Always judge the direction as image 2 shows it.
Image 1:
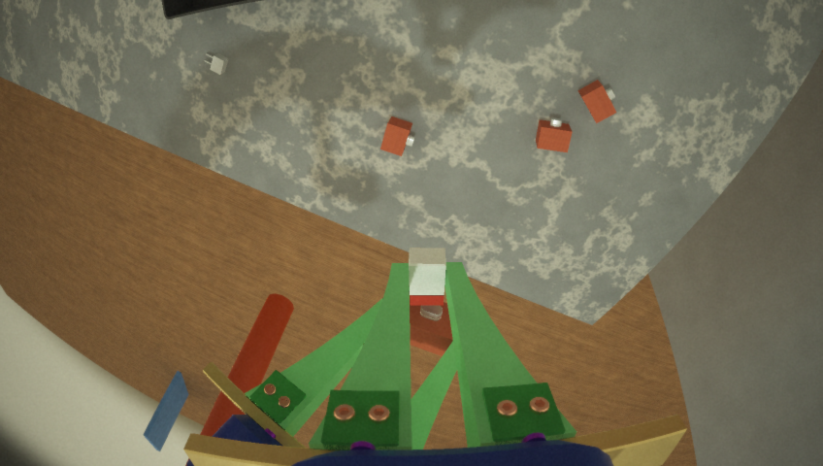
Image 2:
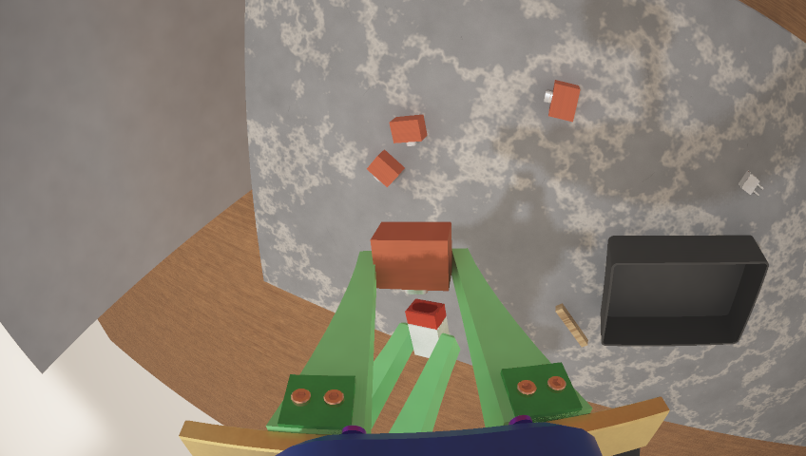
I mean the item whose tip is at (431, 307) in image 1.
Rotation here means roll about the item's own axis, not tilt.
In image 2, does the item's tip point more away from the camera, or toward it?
Away
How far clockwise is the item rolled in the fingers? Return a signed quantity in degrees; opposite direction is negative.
13
